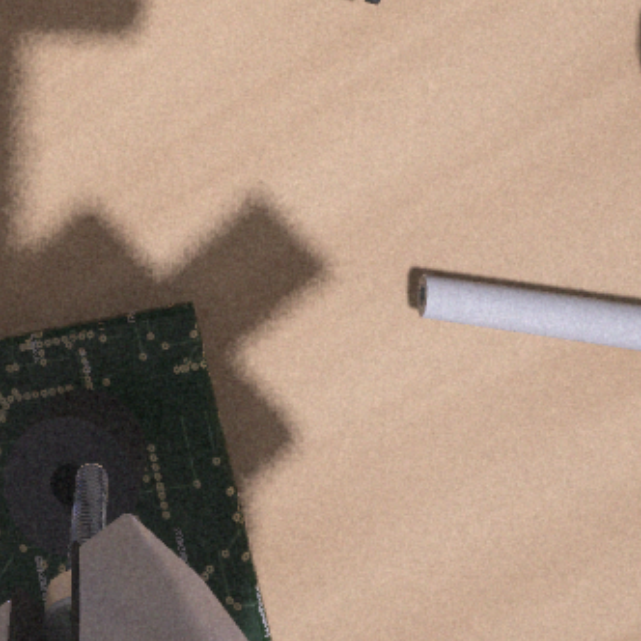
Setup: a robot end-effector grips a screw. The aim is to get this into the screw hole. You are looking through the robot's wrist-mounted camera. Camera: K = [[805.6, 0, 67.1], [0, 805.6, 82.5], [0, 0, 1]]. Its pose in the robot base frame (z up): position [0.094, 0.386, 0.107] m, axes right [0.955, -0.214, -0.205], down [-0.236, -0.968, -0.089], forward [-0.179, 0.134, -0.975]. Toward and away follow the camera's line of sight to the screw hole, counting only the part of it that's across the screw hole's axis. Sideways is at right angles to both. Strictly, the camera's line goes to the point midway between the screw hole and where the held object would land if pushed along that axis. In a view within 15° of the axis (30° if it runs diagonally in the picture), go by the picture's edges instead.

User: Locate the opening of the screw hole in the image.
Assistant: x=68, y=487

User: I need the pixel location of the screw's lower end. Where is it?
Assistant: x=92, y=476

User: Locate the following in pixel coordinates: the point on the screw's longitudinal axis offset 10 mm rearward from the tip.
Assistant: x=87, y=537

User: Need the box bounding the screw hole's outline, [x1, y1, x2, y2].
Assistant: [49, 466, 88, 508]

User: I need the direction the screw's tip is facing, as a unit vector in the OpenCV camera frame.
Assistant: [0.08, -0.21, 0.97]

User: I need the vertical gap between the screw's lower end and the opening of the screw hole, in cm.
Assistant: 0.95

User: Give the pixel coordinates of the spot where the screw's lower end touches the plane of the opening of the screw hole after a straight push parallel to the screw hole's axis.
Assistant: x=104, y=449

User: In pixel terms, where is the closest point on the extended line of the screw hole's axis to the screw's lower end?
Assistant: x=53, y=517

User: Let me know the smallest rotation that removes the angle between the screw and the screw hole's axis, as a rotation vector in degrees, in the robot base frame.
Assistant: [-18, -3, 0]

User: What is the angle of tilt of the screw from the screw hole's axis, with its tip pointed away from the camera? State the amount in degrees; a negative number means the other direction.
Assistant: -13

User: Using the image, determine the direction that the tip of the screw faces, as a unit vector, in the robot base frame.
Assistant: [-0.05, 0.32, -0.95]

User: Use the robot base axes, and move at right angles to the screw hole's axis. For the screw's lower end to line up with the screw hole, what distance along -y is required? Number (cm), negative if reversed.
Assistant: 0.41

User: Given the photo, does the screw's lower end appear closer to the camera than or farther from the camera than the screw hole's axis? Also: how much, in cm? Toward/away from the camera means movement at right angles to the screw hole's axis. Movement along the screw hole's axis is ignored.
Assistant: 0.70 cm closer

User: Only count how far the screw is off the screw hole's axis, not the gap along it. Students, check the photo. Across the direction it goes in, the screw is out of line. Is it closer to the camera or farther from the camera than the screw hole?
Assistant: Closer

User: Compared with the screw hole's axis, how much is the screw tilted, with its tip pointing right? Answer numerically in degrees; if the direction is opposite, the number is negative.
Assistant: -14

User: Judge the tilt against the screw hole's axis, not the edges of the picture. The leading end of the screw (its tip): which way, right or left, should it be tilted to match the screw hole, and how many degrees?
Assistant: Right, 14°
